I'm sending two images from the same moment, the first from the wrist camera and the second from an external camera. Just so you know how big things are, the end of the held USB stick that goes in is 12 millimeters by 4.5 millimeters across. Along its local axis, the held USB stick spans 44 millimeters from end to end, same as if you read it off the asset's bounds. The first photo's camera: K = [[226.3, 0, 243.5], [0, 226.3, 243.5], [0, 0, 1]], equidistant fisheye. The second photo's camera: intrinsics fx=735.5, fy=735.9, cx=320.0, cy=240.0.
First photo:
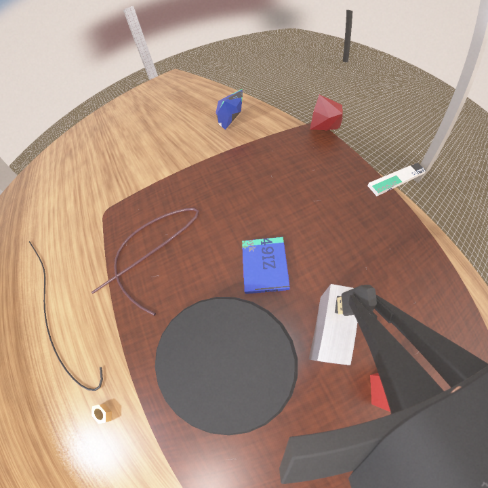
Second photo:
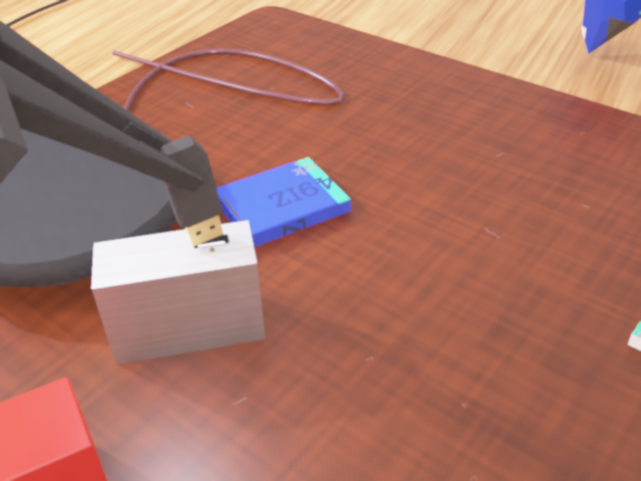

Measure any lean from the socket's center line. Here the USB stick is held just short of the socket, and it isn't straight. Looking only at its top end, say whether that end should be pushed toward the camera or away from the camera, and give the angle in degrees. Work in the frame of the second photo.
Away from the camera, 8°

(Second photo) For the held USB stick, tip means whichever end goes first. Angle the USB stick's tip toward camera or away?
toward

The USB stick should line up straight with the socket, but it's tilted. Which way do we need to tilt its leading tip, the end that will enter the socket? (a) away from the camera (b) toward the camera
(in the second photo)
b

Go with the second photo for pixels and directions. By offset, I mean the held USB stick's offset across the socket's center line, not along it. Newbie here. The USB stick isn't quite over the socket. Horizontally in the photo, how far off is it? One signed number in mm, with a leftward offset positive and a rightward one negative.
+1 mm

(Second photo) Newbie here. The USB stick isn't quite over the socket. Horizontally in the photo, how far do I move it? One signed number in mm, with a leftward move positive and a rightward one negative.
-1 mm

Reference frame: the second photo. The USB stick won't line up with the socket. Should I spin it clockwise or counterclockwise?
Spin it 15° clockwise.

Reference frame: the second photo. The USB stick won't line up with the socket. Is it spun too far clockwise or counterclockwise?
It's spun 15° too far counterclockwise.

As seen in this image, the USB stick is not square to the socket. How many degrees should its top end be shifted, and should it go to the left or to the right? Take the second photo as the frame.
5 degrees, to the right
